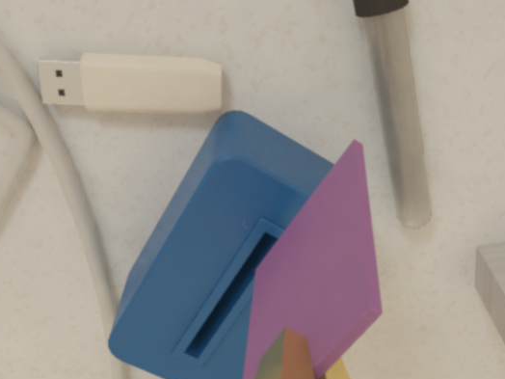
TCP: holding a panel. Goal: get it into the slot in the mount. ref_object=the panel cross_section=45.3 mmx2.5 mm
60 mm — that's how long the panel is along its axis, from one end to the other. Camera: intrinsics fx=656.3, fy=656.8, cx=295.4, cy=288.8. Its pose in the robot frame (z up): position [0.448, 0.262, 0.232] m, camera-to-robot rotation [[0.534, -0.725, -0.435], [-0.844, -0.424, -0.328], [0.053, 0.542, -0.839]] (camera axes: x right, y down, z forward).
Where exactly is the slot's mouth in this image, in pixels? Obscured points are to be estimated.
(229, 299)

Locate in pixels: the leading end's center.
(305, 210)

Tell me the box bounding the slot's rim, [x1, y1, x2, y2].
[183, 232, 279, 359]

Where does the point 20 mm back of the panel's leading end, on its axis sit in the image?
(304, 258)

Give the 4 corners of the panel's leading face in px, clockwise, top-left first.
(353, 138), (362, 143), (264, 272), (255, 268)

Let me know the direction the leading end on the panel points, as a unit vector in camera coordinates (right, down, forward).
[0.02, -0.63, 0.78]

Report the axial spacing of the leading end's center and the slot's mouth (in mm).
8

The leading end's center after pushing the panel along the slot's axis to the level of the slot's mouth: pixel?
(303, 198)

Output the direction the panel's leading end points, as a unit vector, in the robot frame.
[0.13, -0.01, -0.99]

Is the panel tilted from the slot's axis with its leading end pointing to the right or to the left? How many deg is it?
4° right

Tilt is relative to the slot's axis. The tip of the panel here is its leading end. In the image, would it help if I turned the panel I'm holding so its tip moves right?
No

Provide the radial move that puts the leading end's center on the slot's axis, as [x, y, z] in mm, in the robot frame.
[-37.3, 1.1, 0.0]

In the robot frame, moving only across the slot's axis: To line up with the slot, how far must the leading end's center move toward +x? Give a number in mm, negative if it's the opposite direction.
-37

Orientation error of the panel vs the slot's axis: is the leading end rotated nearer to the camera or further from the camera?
nearer

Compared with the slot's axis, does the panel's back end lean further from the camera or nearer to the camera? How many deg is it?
6° further

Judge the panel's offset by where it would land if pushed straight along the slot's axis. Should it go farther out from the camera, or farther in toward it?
Farther out from the camera, 31 mm.

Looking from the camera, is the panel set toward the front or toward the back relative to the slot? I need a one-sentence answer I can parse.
It is set toward the front.
